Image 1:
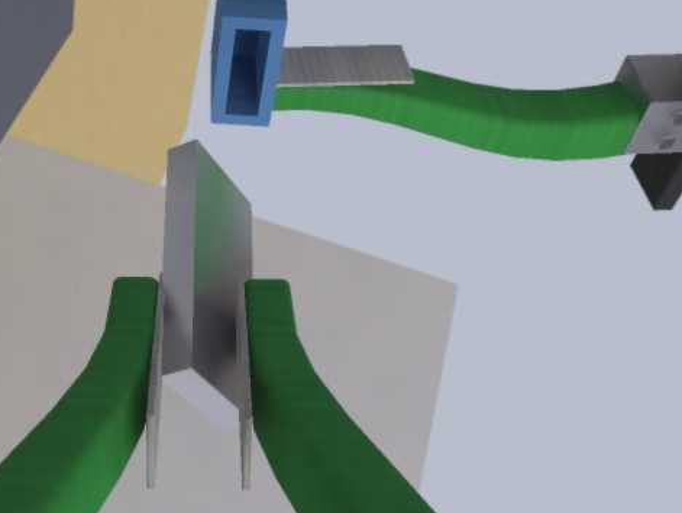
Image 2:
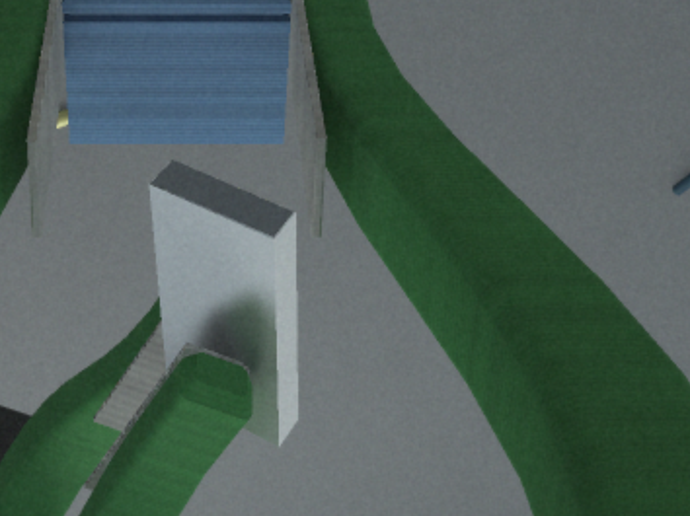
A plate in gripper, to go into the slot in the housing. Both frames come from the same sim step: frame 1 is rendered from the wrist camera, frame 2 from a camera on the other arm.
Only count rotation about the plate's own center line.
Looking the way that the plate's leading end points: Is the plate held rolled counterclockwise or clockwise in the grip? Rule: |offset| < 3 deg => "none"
counterclockwise
